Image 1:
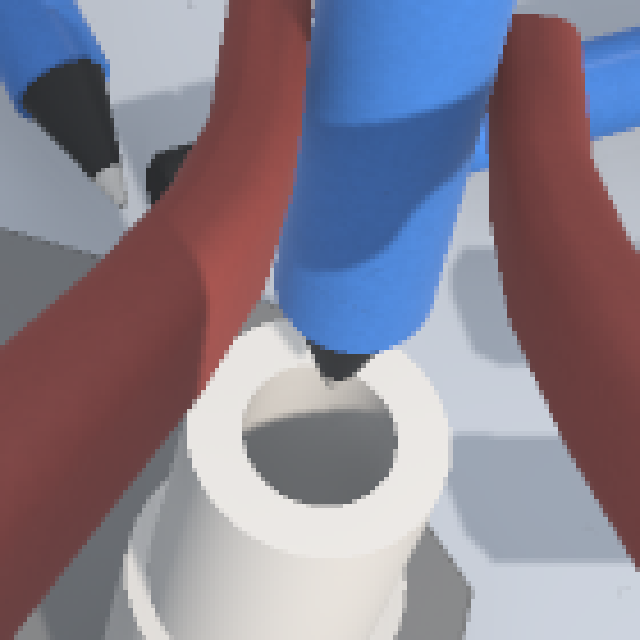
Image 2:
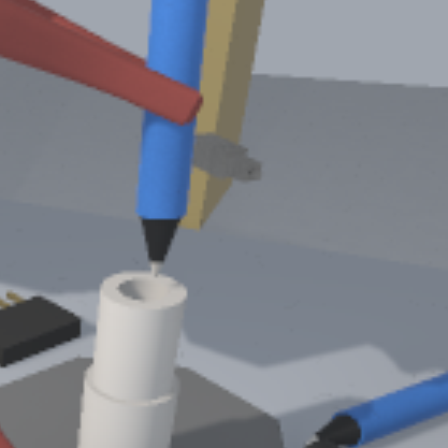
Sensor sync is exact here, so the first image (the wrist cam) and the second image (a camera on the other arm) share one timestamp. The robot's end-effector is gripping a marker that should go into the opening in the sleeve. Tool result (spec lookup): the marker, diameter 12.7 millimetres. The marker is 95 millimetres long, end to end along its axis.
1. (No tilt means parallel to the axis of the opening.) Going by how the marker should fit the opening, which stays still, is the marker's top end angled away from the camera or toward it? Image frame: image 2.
The top end is angled 4 degrees away from the camera.
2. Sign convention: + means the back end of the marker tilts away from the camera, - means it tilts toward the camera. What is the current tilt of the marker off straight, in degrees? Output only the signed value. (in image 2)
+4
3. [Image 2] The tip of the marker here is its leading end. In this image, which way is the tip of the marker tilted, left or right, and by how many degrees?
Right, 2 degrees
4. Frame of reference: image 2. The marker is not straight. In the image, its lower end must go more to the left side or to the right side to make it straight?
left
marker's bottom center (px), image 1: [333, 384]
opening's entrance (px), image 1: [319, 434]
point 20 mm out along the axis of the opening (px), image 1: [363, 320]
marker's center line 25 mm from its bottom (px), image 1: [364, 236]
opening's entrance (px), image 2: [143, 289]
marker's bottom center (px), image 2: [155, 276]
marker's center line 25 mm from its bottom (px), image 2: [163, 185]
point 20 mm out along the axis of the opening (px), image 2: [152, 221]
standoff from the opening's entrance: 4 mm
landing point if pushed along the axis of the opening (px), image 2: [153, 290]
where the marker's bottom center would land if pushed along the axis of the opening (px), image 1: [324, 406]
